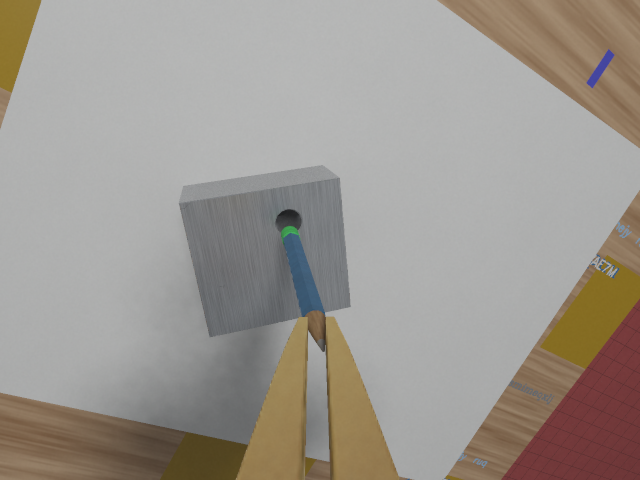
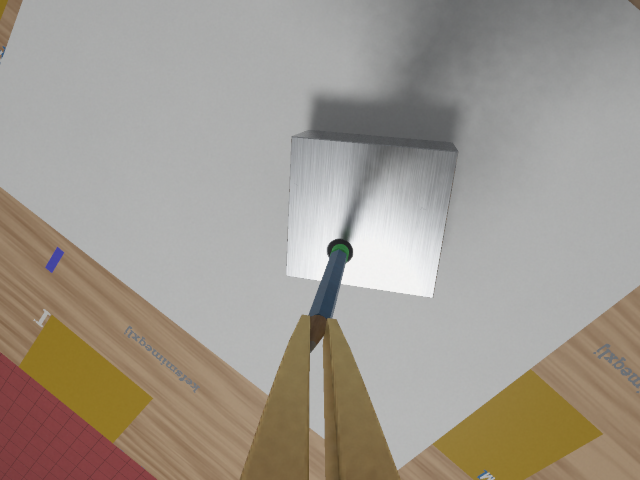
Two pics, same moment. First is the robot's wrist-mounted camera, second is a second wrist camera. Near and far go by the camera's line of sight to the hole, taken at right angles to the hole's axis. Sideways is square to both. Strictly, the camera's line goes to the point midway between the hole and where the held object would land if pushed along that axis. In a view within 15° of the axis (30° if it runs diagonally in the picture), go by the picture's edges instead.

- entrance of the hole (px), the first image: (288, 222)
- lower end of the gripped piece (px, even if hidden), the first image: (289, 233)
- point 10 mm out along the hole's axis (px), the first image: (292, 228)
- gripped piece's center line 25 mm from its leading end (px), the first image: (295, 253)
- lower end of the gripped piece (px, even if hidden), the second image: (340, 251)
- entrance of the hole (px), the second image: (339, 251)
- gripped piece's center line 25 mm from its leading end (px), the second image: (335, 268)
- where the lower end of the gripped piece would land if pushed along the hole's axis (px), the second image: (343, 246)
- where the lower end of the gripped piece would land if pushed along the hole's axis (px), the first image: (286, 228)
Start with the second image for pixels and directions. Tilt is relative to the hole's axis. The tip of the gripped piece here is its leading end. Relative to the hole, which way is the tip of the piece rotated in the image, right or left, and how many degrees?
Left, 3 degrees
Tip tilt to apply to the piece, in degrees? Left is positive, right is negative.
-3°
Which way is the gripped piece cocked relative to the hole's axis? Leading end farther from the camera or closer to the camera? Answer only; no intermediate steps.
farther
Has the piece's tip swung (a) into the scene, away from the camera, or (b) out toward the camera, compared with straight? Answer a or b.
a
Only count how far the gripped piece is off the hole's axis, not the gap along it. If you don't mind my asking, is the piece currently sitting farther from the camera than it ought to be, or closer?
closer
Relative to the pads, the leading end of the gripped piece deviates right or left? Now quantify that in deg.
9° right
